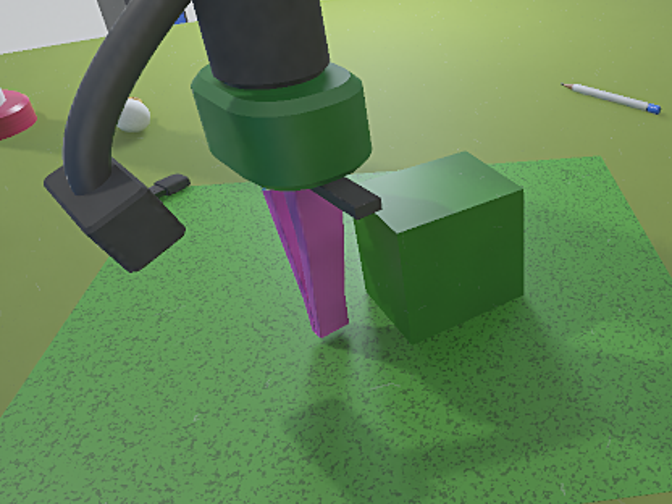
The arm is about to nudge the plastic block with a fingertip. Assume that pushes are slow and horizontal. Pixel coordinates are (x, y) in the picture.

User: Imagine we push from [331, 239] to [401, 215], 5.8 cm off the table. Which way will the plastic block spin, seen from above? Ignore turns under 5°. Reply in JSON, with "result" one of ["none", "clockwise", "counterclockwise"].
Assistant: {"result": "none"}
